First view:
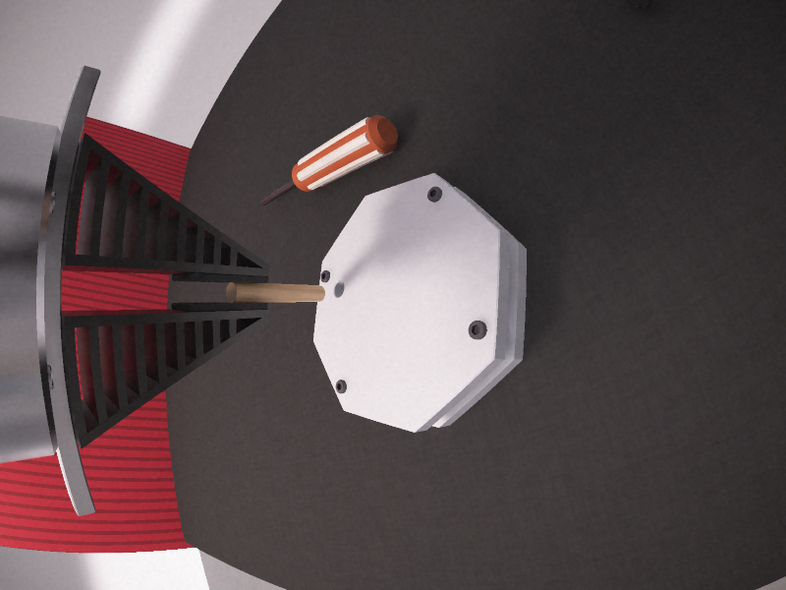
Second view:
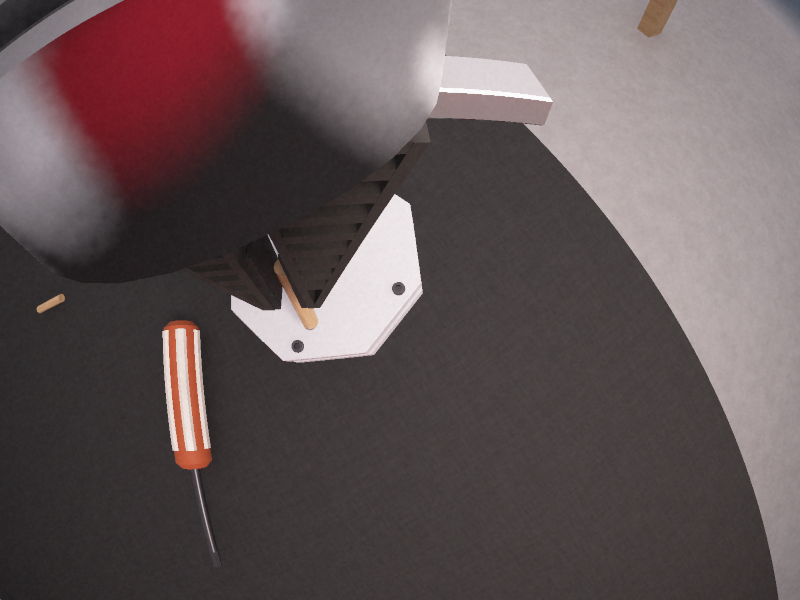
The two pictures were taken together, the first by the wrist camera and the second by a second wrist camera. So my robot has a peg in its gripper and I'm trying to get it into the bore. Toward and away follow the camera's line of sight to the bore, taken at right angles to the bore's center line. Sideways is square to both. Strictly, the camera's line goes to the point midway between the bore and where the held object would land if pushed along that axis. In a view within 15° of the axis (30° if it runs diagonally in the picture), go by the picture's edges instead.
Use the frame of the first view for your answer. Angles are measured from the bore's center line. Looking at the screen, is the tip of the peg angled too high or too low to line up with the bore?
Too high
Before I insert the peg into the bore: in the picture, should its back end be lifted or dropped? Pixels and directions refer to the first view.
Lifted
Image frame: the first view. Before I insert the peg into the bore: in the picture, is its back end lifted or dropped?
Dropped
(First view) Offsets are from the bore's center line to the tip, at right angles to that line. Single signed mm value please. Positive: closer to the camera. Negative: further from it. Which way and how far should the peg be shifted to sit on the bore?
1
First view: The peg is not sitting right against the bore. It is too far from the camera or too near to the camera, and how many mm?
Too far from the camera, by 1 mm.
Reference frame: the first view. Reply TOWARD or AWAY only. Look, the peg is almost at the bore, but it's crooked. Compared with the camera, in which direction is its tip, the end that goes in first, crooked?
AWAY
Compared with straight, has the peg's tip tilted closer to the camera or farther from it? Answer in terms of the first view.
Farther from the camera.
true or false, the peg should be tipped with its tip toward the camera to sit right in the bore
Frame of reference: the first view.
true
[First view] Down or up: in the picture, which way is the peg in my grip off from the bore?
down
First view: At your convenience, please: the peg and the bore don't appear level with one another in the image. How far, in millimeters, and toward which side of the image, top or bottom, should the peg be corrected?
Toward the top, 3 mm
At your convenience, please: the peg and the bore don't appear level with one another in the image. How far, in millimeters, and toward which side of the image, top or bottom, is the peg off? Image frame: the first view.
Toward the bottom, 3 mm
